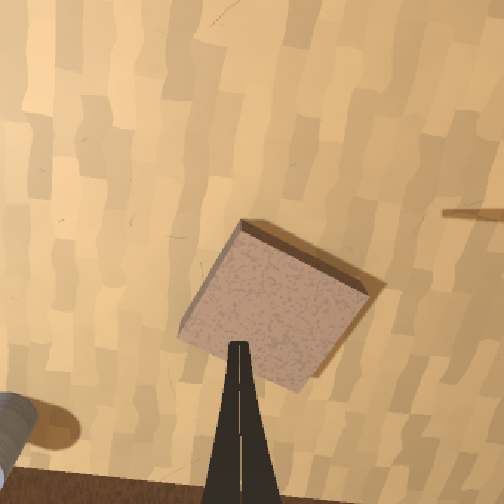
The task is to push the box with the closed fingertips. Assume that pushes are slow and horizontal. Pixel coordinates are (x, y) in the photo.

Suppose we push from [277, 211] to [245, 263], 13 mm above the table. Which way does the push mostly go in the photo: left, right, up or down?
down

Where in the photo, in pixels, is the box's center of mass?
[270, 309]

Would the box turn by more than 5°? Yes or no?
Yes
